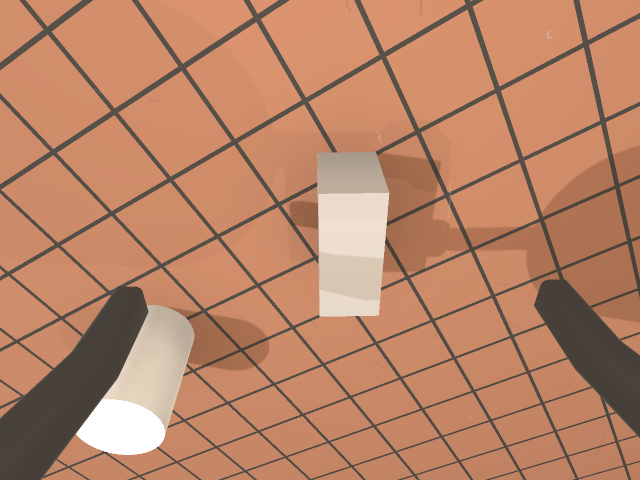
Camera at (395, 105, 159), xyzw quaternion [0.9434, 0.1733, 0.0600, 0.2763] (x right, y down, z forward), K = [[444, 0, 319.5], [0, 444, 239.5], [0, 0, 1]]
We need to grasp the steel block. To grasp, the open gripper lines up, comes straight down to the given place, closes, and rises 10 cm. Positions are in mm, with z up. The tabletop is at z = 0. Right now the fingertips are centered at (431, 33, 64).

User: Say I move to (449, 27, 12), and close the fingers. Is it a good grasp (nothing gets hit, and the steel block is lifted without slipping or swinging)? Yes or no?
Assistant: Yes

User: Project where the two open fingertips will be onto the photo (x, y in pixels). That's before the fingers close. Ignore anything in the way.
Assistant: (231, 238) and (510, 234)

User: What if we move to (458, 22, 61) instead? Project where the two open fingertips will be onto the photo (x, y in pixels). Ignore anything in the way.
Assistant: (230, 343) and (583, 336)

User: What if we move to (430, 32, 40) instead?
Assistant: (165, 253) and (502, 248)

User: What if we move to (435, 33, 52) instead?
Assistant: (171, 278) and (531, 272)

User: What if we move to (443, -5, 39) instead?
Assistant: (181, 339) and (474, 334)
